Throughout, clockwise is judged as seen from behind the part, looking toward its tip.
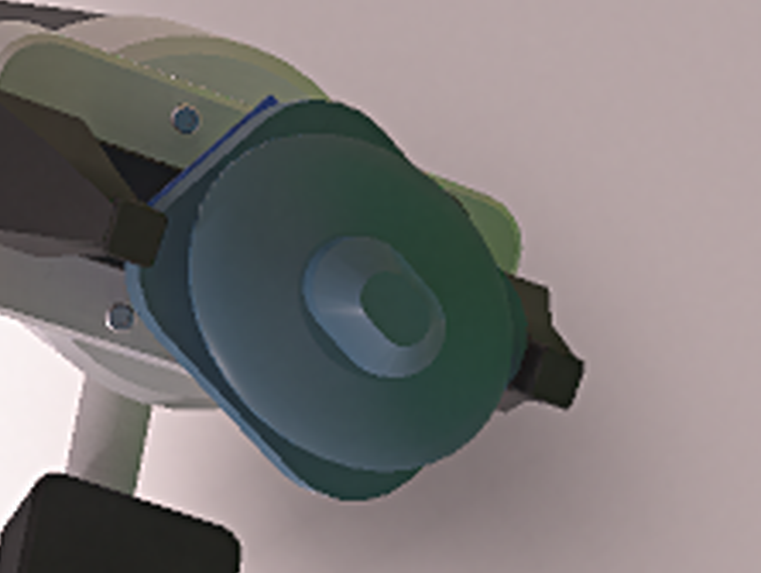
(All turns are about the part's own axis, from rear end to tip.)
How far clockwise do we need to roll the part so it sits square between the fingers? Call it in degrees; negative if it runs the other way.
30
